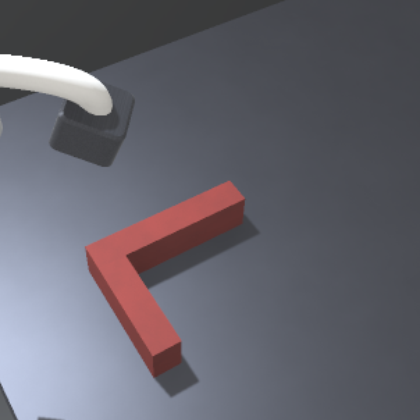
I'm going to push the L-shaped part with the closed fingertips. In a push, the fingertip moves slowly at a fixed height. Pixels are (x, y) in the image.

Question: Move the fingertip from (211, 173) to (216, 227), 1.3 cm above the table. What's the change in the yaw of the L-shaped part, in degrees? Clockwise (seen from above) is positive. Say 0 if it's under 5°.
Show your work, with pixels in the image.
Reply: In the image, it goes mostly down.
The center of mass is at (157, 263).
The push's line passes right of the center of mass.
Pushing down, right of the center of mass, turns it clockwise.
Answer: 22
